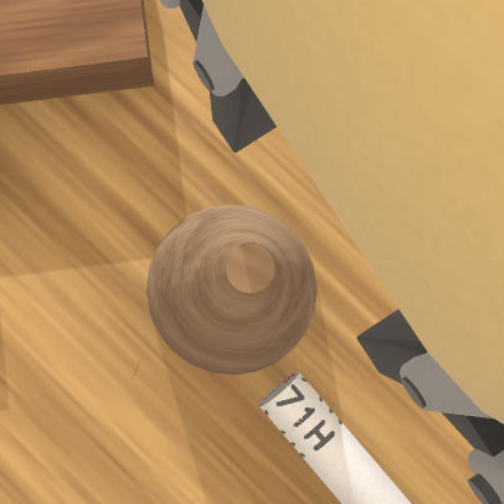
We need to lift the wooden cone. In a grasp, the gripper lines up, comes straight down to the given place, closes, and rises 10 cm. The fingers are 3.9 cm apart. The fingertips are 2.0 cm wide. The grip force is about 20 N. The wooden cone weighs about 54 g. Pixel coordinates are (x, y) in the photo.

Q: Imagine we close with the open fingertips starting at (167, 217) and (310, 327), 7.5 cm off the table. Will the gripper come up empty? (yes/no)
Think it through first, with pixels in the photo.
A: Way in: clear.
The fingers overlap it by 2.2 cm from their tips.
Width at the pads: 1.9 cm
Once gripped, the pads press on it about 15° from head-on.
Weight: about 54 g
Center of mass: (235, 284), 0.0 cm horizontally from the middle of where it's gripped
The pads can hold that.
Answer: no
